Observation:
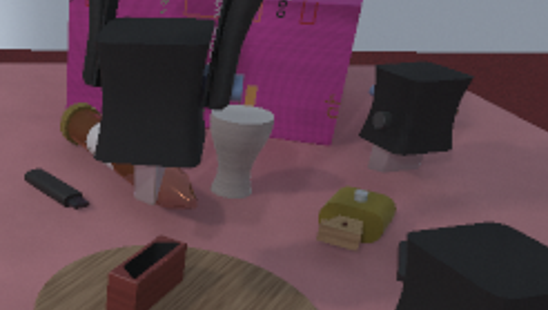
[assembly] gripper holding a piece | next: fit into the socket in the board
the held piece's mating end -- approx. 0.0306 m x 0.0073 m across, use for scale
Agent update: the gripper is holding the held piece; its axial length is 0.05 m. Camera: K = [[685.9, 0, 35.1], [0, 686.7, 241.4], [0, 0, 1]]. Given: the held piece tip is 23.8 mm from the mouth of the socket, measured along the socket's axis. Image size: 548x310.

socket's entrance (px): (149, 256)
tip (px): (149, 185)
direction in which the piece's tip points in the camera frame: [0.04, 0.87, 0.49]
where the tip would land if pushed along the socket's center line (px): (143, 248)
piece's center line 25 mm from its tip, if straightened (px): (156, 112)
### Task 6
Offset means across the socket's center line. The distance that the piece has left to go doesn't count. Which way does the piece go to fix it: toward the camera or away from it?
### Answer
Toward the camera, 5.8 mm.
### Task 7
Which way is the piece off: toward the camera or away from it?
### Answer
Away from the camera, 5.8 mm.
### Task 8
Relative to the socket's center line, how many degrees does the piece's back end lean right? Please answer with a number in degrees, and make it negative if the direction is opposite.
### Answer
-2
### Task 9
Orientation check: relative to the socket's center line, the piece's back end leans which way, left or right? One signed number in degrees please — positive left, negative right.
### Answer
2
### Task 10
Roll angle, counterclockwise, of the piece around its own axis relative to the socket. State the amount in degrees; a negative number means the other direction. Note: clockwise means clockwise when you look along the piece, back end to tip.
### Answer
23
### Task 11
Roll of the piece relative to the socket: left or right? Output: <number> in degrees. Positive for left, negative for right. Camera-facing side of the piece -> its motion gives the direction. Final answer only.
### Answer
-23
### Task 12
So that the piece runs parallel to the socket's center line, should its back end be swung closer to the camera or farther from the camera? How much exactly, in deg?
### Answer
2 degrees farther
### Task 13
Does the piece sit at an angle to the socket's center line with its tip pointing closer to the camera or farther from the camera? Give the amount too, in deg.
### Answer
2 degrees farther
